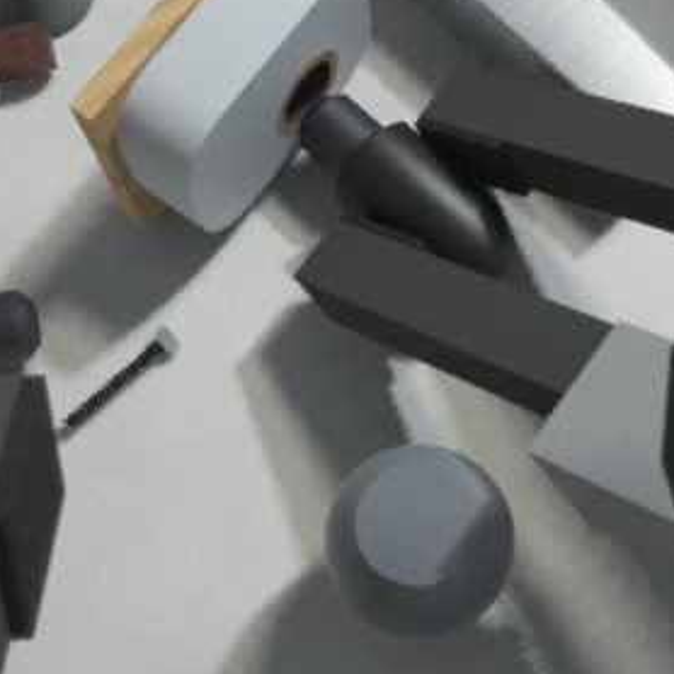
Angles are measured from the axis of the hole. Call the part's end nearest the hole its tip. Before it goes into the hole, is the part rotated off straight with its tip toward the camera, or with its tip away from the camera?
It's rotated with its tip away from the camera.
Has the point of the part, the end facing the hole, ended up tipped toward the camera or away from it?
Away from it
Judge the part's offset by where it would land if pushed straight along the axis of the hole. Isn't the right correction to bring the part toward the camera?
Yes
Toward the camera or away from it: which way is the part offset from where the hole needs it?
Away
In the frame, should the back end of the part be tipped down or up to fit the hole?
up
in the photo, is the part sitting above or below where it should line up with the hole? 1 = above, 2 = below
2
